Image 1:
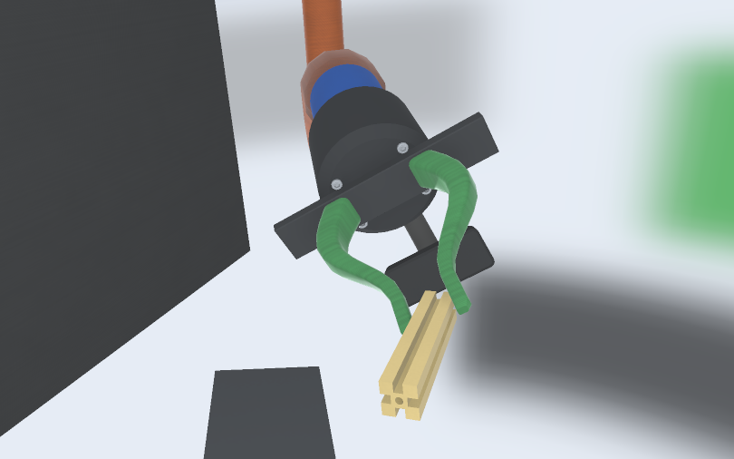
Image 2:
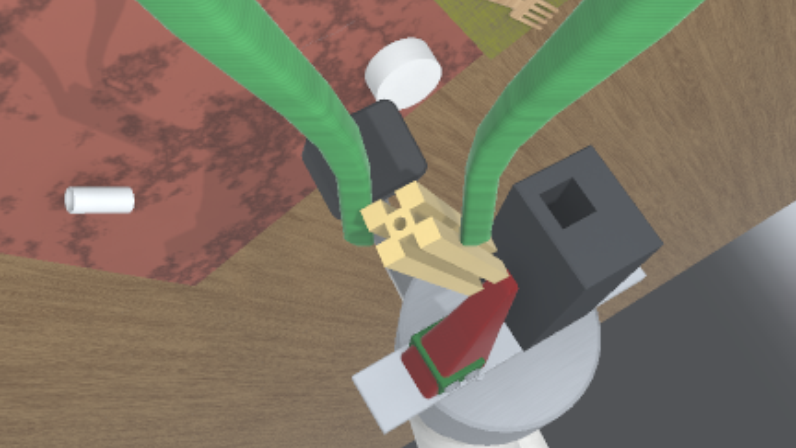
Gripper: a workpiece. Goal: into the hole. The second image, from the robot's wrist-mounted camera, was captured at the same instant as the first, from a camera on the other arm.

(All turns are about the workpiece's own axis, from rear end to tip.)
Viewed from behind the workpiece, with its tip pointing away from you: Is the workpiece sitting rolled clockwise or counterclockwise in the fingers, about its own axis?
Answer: Counterclockwise
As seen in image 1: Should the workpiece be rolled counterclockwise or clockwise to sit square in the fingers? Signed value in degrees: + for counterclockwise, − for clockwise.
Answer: 24
